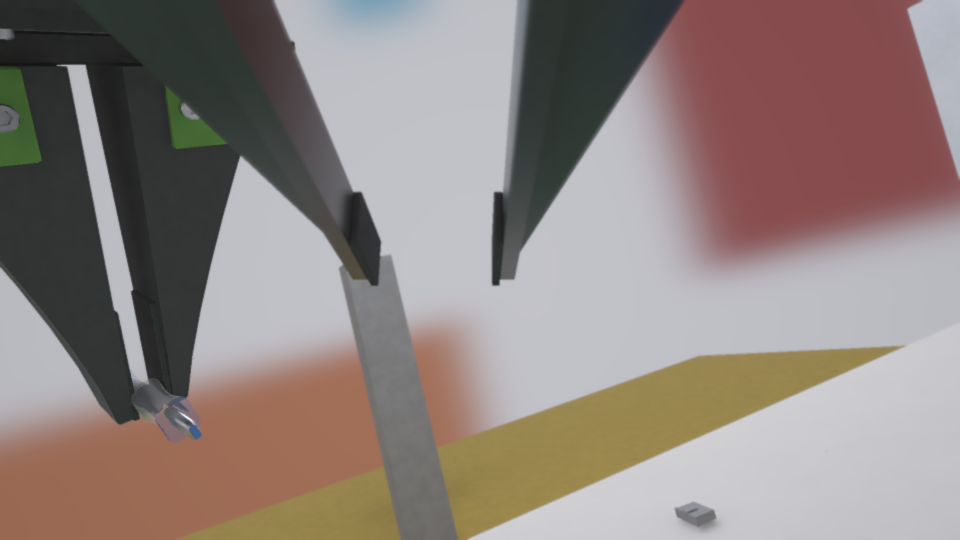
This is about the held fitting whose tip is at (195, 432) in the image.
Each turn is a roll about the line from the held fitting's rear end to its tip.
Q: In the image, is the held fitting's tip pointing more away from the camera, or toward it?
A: toward

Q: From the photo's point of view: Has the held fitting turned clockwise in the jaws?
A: no
